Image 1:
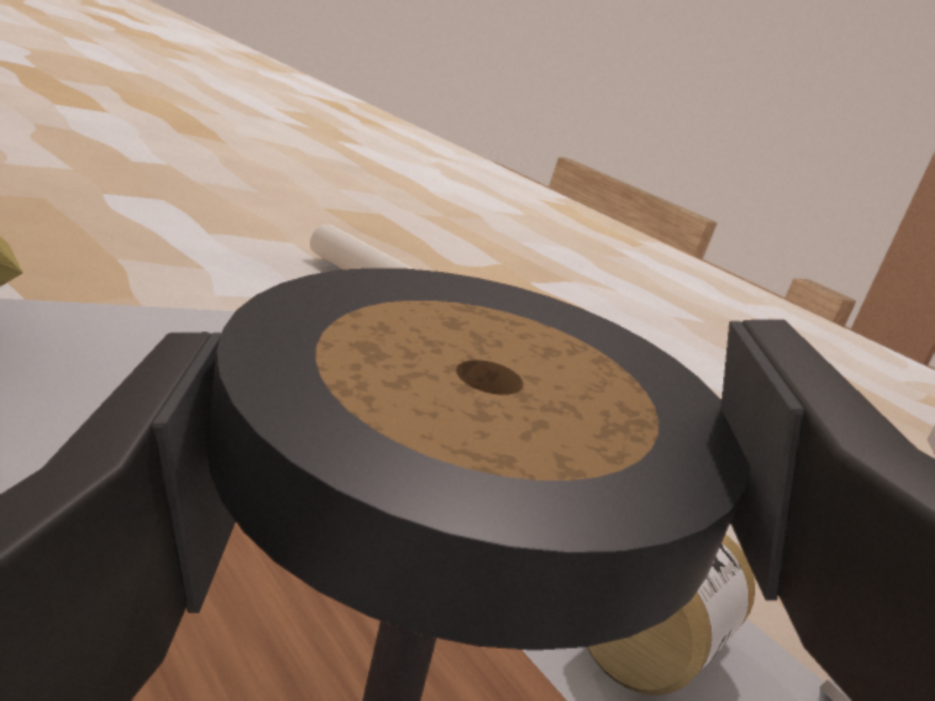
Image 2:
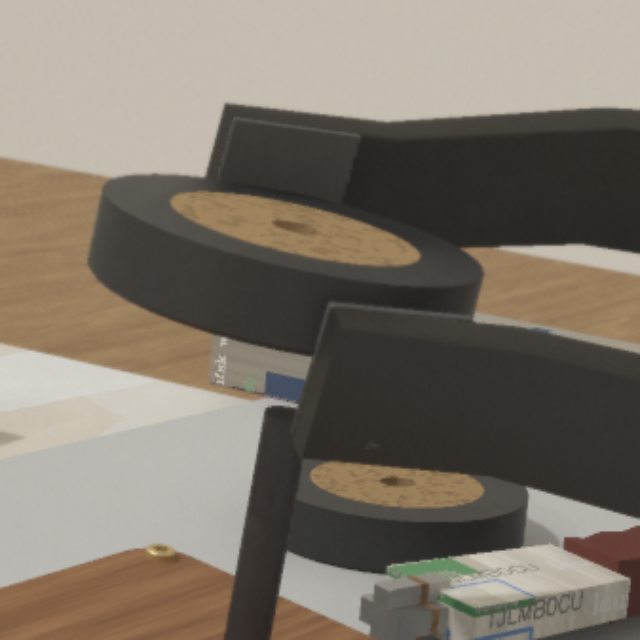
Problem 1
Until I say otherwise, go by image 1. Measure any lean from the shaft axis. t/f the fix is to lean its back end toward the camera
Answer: false
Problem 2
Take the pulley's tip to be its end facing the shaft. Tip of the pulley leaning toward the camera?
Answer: No
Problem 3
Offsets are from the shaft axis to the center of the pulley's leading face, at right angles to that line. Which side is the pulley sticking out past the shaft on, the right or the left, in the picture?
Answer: right
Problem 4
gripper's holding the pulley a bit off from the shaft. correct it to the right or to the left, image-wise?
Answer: to the left
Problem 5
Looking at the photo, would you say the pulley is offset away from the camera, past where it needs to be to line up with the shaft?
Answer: Yes
